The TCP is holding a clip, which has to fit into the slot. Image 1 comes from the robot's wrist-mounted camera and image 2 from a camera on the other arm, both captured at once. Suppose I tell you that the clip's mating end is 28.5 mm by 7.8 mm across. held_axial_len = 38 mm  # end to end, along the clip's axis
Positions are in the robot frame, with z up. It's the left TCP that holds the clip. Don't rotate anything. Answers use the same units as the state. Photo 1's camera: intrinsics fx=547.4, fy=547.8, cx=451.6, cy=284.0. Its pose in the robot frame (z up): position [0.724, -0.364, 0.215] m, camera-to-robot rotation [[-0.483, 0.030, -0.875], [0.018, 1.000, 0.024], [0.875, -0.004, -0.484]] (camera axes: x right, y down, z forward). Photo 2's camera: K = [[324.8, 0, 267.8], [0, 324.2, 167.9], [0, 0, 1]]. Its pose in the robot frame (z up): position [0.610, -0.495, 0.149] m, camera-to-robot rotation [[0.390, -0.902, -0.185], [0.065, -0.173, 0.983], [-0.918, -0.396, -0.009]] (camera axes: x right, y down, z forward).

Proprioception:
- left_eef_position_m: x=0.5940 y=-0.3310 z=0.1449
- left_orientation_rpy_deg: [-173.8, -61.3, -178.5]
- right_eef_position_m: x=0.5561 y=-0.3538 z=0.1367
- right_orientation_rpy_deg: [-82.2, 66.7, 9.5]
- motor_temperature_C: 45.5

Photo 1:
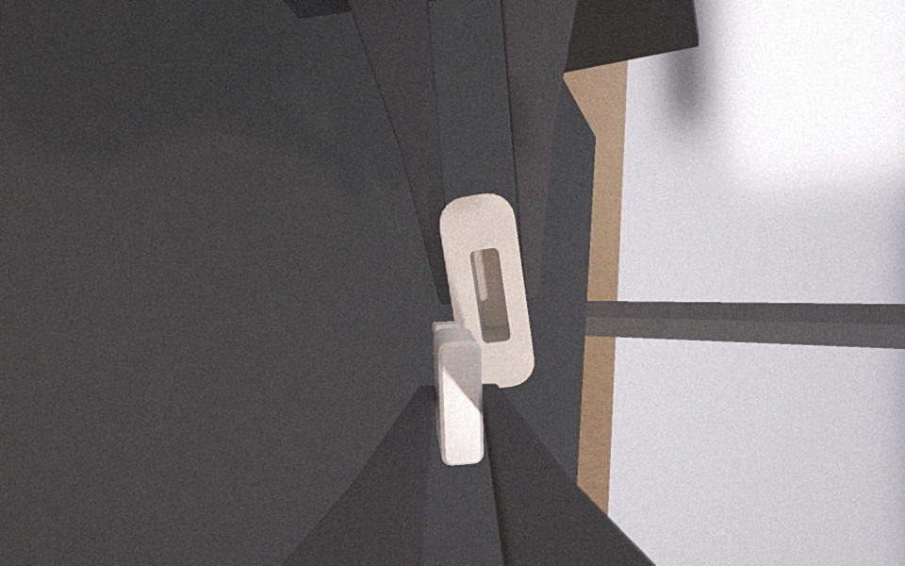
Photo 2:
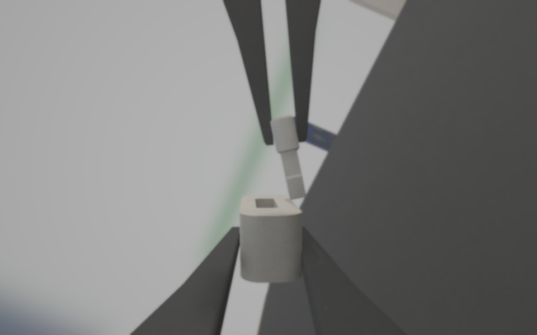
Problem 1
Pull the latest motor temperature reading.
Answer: 45.5 C
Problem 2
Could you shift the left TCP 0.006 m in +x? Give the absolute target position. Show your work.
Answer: Now at x=0.5940 y=-0.3310 z=0.1449
Move by x=0.0060 y=0.0000 z=0.0000
x: 0.5940 + 0.0060 = 0.6000
y: -0.3310 + 0.0000 = -0.3310
z: 0.1449 + 0.0000 = 0.1449
Final answer: x=0.6000 y=-0.3310 z=0.1449
